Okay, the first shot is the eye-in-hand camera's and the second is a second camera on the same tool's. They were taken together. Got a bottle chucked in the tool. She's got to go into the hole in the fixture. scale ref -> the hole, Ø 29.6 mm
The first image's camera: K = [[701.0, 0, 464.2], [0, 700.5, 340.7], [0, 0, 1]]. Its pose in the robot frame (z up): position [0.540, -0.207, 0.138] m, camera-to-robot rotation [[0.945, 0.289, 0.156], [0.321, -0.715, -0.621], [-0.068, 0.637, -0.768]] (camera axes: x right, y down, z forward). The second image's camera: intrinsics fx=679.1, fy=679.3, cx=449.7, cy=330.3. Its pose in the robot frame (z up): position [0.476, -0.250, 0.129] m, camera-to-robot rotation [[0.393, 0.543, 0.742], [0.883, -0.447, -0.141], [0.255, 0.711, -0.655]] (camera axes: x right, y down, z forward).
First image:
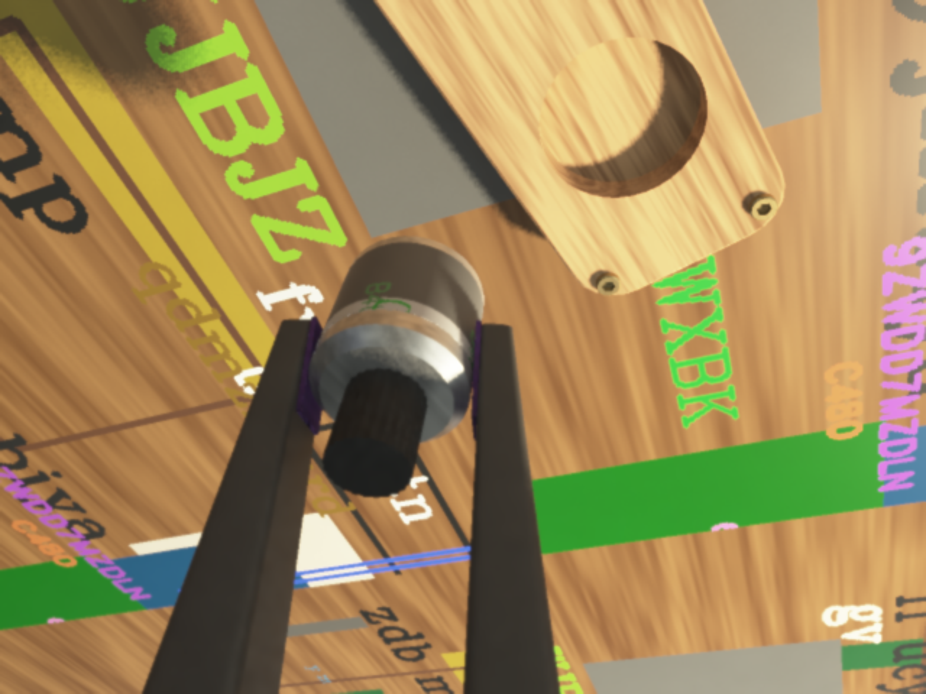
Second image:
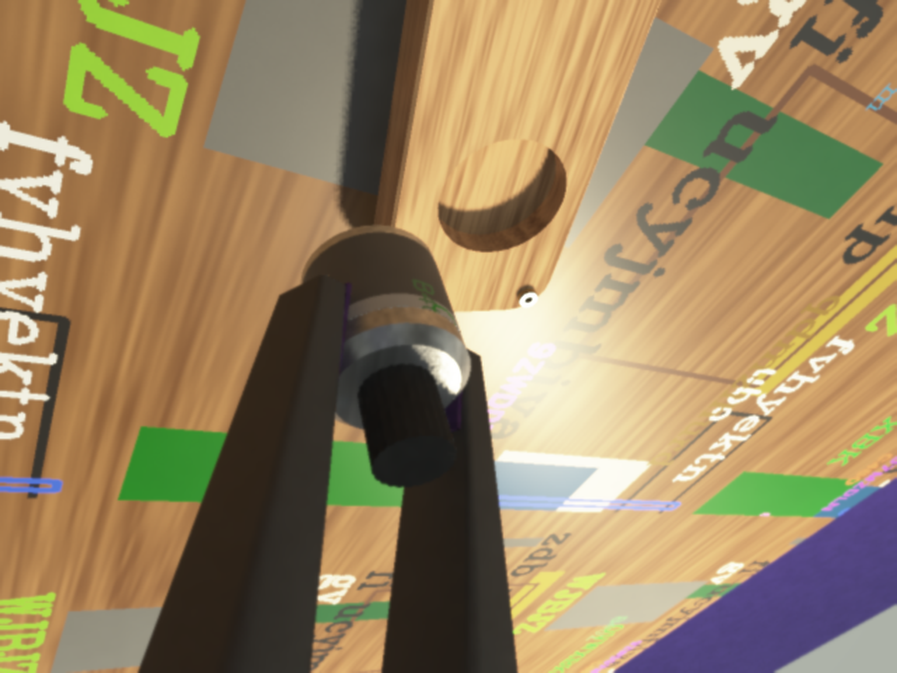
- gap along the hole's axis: 31.9 mm
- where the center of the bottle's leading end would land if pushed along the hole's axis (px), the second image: [339, 166]
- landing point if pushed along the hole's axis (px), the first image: [436, 195]
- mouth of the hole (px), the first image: [622, 123]
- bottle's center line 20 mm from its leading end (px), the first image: [393, 371]
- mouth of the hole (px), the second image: [503, 199]
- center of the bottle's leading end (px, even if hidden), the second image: [368, 273]
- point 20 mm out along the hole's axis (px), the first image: [635, 174]

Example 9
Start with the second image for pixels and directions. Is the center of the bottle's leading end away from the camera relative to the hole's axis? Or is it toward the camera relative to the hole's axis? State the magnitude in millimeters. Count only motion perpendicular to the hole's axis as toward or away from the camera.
23.8 mm toward

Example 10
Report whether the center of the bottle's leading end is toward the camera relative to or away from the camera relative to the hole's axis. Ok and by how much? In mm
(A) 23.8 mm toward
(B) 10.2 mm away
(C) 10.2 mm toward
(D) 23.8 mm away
A
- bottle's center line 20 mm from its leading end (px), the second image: [390, 362]
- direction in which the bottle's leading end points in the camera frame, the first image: [0.10, -0.63, 0.77]
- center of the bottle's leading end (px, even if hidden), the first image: [416, 289]
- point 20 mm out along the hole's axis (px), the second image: [533, 258]

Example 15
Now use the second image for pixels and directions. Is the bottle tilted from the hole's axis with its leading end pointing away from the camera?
yes

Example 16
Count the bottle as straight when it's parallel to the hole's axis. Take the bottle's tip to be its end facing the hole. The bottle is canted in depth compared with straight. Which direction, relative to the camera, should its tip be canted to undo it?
Toward the camera
